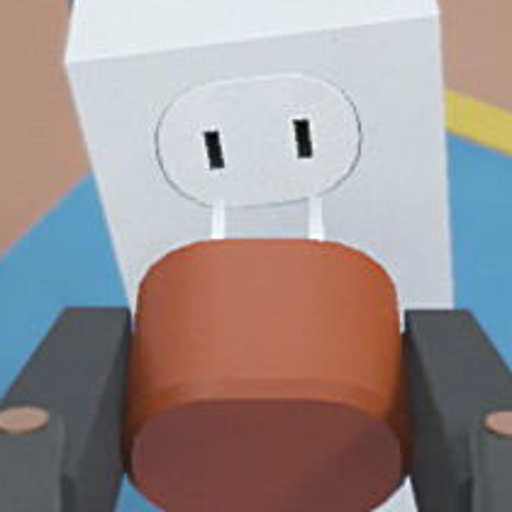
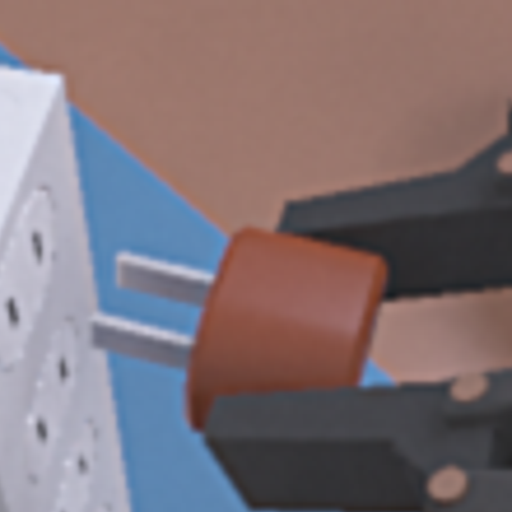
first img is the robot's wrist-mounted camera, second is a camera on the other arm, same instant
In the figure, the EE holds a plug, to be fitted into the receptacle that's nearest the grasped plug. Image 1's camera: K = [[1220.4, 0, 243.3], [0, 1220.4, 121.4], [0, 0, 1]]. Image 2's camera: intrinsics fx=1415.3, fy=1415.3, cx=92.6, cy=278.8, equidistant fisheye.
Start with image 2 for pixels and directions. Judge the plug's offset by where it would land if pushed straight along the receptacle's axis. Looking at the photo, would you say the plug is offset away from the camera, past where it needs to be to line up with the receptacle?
Yes
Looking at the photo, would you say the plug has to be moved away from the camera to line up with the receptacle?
No
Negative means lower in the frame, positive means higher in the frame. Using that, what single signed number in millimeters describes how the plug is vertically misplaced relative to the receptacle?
-1 mm
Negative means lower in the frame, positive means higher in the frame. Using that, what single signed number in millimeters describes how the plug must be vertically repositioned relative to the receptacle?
+1 mm
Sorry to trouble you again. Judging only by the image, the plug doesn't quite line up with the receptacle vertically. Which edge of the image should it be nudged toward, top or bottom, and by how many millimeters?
Top, 1 mm
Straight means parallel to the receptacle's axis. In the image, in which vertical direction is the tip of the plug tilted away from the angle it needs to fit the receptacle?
Up
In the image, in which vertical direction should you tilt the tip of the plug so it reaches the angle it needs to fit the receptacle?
Down
